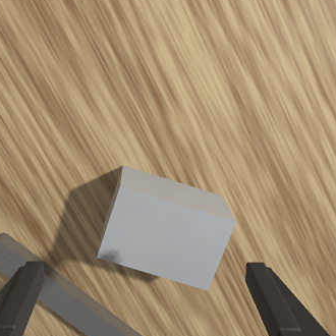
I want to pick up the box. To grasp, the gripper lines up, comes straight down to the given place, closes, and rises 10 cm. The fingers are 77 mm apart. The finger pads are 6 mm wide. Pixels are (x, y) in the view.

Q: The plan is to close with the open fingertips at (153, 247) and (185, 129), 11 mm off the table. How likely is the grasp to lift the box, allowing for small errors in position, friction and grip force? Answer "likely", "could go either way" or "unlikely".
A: unlikely
